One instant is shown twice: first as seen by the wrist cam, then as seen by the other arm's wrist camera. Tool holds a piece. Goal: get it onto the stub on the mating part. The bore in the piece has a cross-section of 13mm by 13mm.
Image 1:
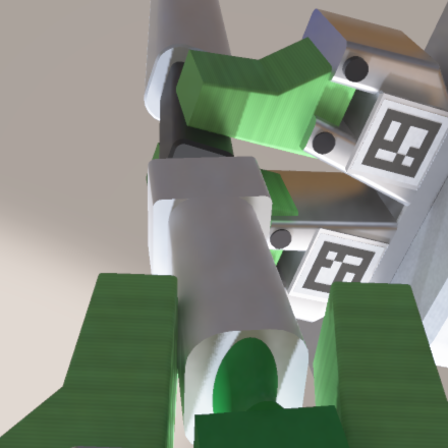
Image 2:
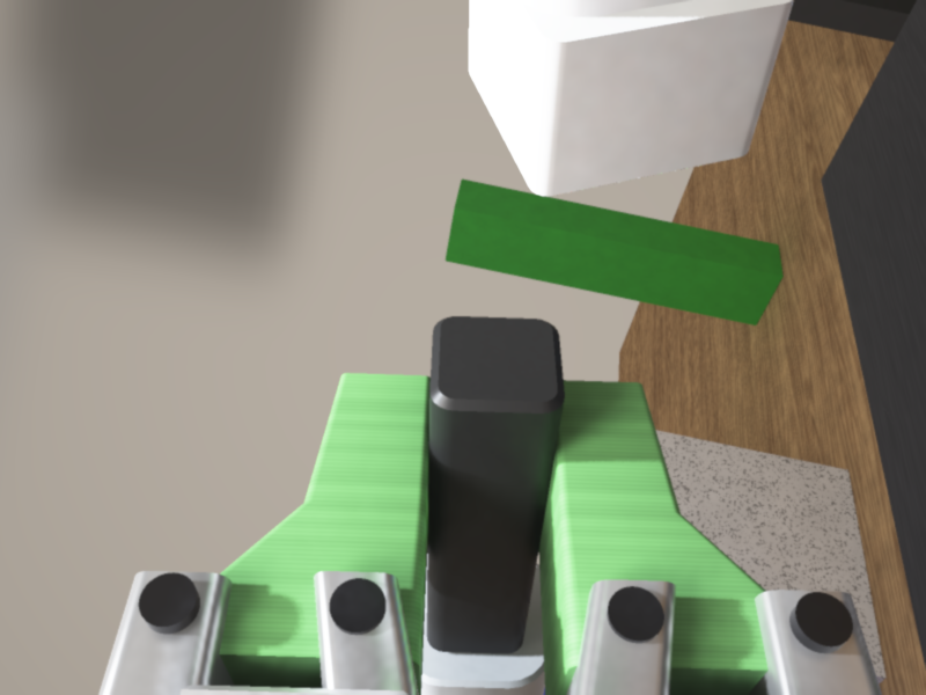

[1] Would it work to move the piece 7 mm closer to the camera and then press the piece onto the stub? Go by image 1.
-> Not yet. That move goes the wrong way. Swing the piece's tail end 4° left and 4° closer to the camera, pivoting on its leading end. Twist it 17° clockwise, as seen from its tail end. Move the piece 7 mm farther from the camera. Then slide it straight on.
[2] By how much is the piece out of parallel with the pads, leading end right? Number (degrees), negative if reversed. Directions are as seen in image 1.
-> -9
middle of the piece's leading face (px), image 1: (201, 204)
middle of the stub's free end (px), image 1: (196, 175)
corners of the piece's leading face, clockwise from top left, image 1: (147, 158), (257, 155), (250, 246), (148, 250)
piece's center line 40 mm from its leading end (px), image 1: (243, 387)
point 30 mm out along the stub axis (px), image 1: (203, 261)
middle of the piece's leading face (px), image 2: (602, 110)
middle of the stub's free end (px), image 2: (497, 356)
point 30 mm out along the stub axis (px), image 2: (524, 50)
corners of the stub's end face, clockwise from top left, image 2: (441, 315), (551, 319), (558, 402), (437, 398)
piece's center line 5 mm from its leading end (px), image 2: (610, 51)
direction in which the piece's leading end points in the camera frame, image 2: [0.01, 0.64, 0.77]
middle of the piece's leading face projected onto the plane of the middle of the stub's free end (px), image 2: (565, 341)
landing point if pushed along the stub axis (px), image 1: (195, 141)
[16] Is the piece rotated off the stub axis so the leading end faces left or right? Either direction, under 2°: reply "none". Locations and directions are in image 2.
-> none
